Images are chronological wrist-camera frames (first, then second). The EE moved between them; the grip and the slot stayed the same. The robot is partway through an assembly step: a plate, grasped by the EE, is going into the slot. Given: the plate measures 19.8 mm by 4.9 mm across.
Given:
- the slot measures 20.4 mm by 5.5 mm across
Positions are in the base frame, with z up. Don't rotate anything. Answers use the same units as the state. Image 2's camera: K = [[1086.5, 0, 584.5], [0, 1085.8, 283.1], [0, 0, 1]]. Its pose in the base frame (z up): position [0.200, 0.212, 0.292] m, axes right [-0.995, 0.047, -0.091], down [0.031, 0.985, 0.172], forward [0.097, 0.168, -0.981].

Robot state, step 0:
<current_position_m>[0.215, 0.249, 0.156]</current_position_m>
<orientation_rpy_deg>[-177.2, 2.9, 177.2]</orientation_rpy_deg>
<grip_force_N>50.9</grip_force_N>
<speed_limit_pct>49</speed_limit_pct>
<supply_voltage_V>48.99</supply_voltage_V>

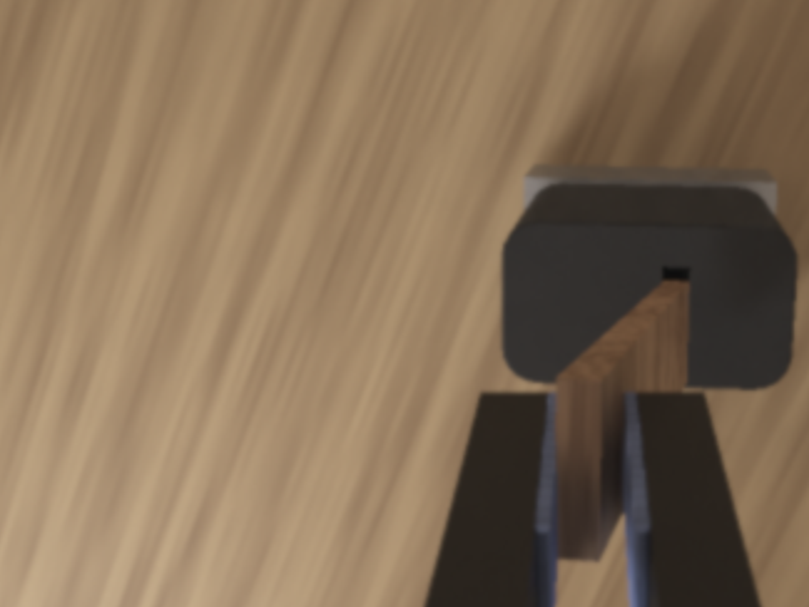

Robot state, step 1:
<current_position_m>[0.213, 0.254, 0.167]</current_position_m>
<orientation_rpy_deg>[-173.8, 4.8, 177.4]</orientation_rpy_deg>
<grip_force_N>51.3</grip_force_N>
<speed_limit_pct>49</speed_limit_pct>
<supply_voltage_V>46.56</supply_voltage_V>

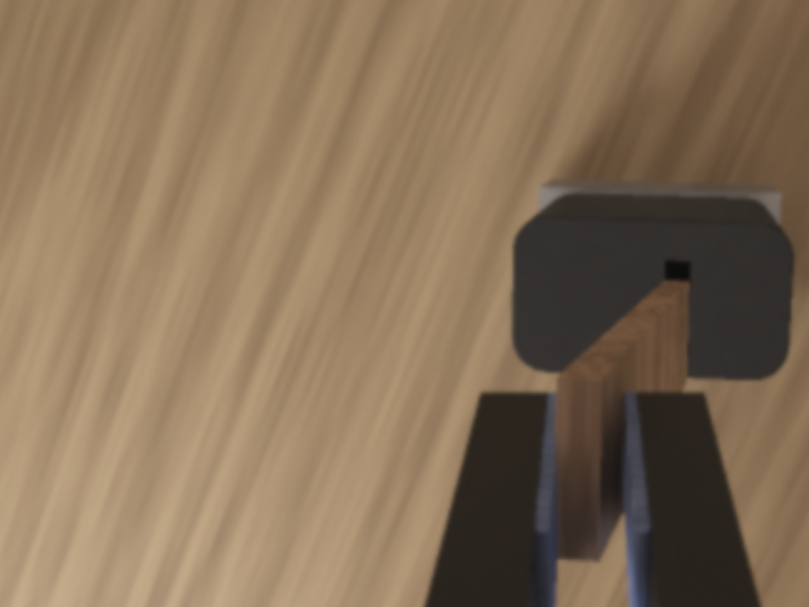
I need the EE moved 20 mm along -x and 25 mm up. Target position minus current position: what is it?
[-0.020, 0.000, 0.025]
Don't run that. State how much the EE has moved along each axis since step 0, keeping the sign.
[-0.002, 0.005, 0.011]
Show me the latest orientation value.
[-173.8, 4.8, 177.4]
